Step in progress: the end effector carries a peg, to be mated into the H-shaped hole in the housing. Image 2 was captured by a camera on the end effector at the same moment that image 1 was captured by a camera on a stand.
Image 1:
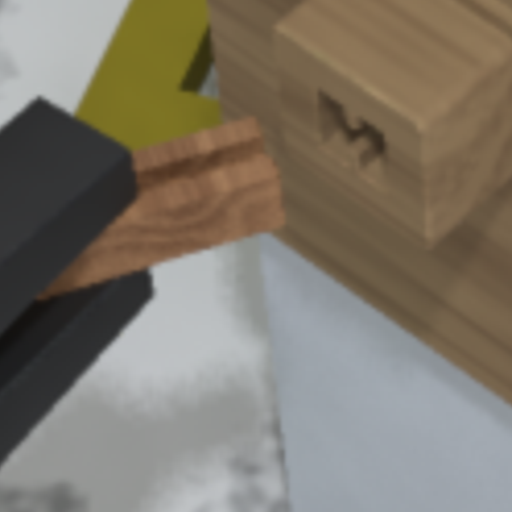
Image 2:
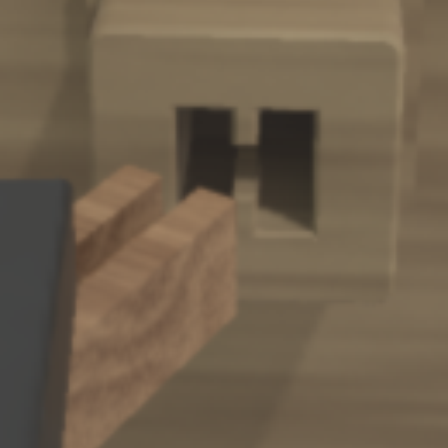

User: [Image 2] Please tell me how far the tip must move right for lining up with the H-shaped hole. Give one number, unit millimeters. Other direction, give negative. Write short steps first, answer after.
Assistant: Tip at x=184, y=235, H-shaped hole at x=244, y=172
Gap along the axis ≈ 8.1 mm
Pushed straight in, it lands at x=194, y=171
Its miss has a component of 50.0 px left
Scale that way ≈ 14.85 px/mm
Offset = 50.0 / 14.85 = 3.4 mm
Answer: 3.4
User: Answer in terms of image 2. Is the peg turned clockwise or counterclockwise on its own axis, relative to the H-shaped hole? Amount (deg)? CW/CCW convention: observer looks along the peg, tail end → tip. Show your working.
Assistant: Across its tip, its midline runs from x=131, y=217 to x=239, y=254
Matched to the H-shaped hole, that would run from x=131, y=217 to x=239, y=254
So it's rolled about 0°
Answer: 0°
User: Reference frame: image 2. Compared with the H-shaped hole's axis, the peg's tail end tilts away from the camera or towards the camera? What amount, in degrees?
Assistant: 4° away
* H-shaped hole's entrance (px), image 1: x=350, y=140
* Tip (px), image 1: x=271, y=170
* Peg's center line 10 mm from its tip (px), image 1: x=175, y=198
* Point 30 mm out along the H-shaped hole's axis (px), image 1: x=140, y=321
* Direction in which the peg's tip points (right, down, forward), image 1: [0.93, -0.28, 0.24]
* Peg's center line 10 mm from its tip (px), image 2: x=90, y=316
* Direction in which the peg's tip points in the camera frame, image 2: [0.52, -0.32, 0.79]
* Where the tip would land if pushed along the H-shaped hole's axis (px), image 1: x=326, y=123
